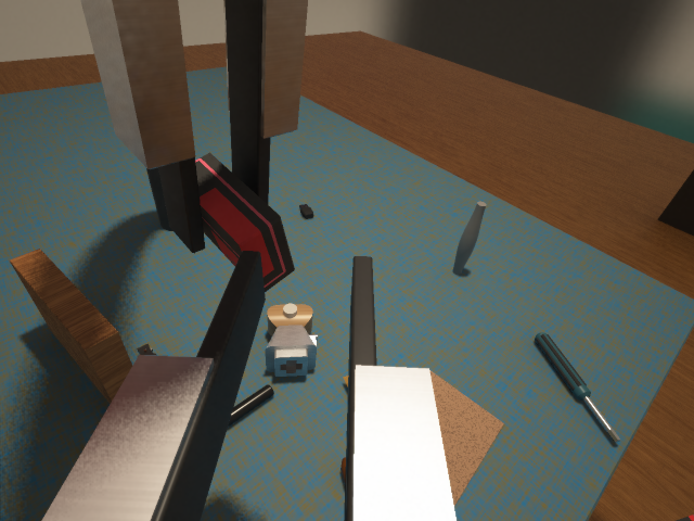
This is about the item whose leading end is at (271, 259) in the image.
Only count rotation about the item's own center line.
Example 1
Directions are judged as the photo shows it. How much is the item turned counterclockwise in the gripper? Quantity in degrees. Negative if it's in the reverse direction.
16.1
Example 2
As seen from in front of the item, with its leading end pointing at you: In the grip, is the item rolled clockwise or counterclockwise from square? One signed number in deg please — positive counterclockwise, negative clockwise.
16.1
